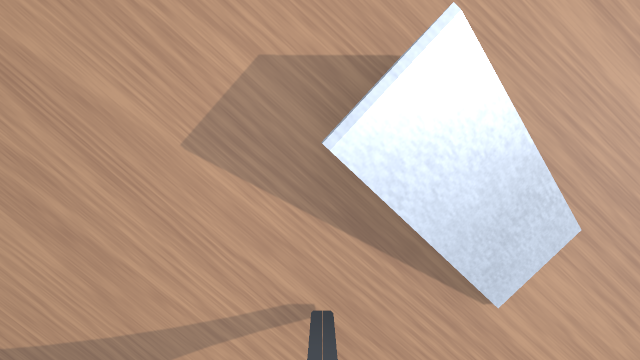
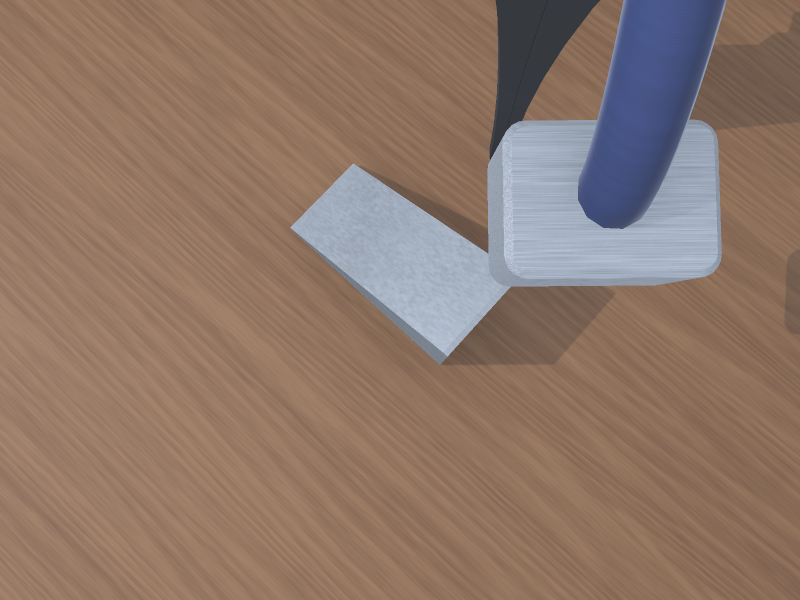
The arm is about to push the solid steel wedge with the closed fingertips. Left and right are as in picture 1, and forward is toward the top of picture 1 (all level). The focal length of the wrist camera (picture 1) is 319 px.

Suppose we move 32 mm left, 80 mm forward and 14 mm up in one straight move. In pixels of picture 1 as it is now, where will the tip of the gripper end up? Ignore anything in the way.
[191, 41]

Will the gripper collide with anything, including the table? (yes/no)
no

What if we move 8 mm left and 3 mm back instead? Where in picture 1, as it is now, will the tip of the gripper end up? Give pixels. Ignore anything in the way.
[296, 324]

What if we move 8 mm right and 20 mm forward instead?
[347, 253]
